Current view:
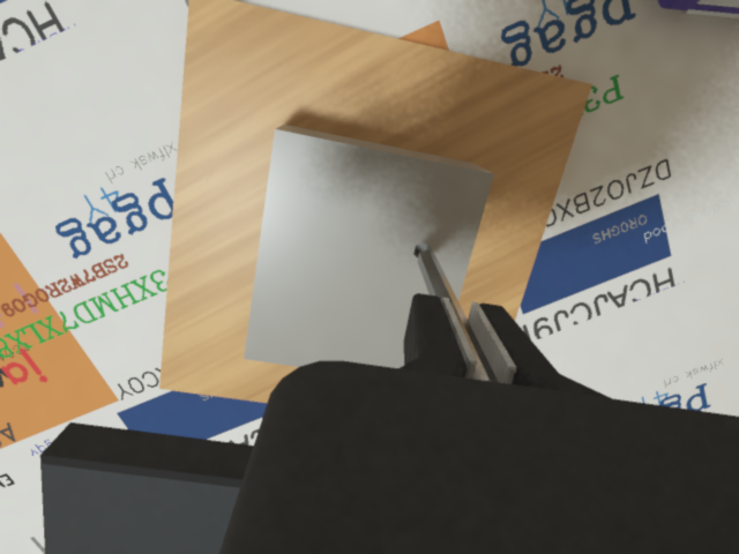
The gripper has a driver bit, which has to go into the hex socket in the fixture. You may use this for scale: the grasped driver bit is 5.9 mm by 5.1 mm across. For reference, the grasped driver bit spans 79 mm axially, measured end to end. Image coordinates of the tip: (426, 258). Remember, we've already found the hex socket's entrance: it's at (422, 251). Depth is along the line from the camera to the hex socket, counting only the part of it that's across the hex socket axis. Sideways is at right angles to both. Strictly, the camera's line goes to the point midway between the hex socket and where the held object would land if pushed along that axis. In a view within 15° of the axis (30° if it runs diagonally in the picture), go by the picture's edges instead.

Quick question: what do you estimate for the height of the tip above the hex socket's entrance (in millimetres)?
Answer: 7.4 mm
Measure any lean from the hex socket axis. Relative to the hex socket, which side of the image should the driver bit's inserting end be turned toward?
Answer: Left
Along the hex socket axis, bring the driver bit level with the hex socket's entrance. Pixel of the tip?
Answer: (422, 251)
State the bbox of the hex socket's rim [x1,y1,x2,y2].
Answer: [413, 242, 431, 260]
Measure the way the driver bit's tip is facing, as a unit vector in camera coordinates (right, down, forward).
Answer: [-0.01, -0.32, 0.95]
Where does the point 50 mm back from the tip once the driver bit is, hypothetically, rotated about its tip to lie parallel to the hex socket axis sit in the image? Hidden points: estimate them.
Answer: (465, 328)
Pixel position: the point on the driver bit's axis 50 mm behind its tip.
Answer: (454, 323)
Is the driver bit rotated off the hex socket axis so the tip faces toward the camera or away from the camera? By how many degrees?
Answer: away, 2.7 degrees
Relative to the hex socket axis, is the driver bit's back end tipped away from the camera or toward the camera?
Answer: toward
